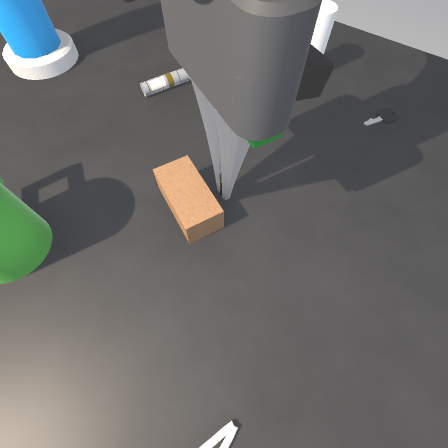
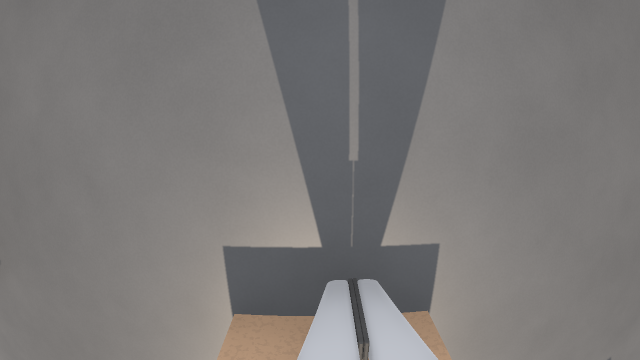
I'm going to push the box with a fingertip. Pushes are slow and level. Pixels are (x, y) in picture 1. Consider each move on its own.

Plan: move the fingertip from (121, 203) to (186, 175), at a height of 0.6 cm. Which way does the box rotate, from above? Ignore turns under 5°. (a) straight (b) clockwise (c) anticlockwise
b

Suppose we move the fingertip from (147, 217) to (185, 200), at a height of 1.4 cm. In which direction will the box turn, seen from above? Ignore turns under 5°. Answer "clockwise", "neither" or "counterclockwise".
neither

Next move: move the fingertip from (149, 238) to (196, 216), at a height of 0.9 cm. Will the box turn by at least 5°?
Yes

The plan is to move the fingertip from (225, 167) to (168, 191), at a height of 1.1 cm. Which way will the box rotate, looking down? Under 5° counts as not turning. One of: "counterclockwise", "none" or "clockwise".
counterclockwise

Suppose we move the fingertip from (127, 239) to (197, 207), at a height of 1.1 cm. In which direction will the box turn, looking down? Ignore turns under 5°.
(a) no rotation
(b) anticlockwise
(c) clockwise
b

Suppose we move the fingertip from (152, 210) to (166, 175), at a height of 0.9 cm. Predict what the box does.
It slides, and turns clockwise by about 20° (seen from above).

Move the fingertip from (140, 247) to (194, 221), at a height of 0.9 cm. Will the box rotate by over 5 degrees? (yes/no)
yes

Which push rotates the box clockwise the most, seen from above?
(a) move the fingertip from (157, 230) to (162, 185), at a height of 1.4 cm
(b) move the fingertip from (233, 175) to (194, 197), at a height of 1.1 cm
(a)

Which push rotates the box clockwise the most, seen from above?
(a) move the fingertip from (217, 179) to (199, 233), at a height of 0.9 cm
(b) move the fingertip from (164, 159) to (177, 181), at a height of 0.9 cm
(a)
